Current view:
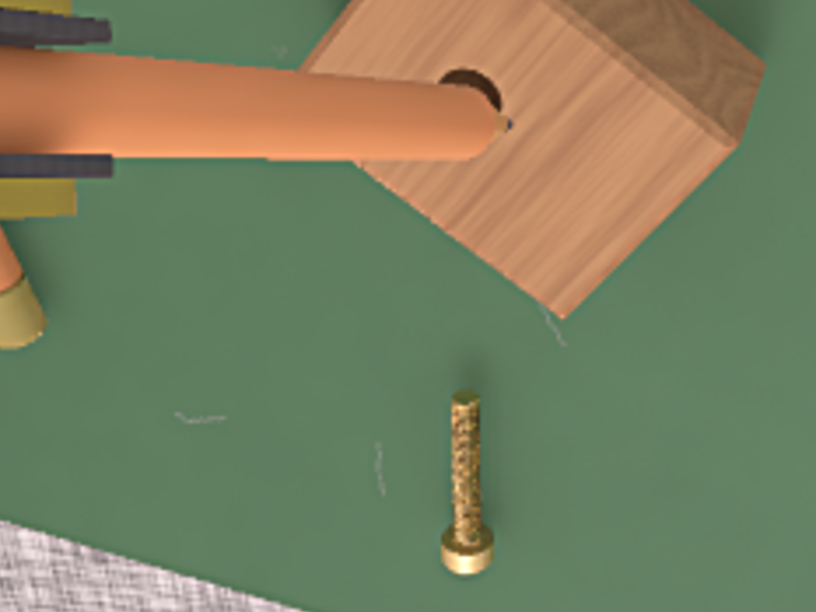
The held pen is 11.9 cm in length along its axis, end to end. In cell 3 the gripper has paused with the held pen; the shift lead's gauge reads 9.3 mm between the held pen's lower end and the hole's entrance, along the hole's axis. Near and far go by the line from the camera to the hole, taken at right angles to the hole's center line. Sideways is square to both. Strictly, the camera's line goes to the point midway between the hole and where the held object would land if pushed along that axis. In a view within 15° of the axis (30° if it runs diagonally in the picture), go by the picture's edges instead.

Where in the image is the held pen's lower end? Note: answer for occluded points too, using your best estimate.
[510, 124]
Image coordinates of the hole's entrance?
[468, 100]
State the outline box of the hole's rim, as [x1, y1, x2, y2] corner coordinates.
[434, 68, 502, 130]
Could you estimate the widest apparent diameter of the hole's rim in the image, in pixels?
71
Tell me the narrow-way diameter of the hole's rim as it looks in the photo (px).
58
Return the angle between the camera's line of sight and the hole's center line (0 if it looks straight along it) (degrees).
33
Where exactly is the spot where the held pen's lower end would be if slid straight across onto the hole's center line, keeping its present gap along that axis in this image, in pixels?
[448, 131]
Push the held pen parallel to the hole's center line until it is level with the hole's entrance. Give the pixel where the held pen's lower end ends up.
[528, 93]
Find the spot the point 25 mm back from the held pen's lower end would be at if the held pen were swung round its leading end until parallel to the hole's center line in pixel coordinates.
[456, 220]
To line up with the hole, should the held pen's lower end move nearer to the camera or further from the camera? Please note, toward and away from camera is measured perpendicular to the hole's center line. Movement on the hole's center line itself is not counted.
Further
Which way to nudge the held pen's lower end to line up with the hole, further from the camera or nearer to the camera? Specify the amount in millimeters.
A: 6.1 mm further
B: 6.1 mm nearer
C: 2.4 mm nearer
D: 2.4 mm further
A
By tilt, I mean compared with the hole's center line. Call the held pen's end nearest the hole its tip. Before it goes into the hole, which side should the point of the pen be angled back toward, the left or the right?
It should be angled back toward the left.
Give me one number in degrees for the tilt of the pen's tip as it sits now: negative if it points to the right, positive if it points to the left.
-24°
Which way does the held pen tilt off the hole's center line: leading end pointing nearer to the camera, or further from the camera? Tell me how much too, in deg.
21° further
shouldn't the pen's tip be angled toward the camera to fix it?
yes
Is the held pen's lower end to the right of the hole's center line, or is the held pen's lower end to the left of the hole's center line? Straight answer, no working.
Right
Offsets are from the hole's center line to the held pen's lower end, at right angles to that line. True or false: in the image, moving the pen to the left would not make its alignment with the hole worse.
True
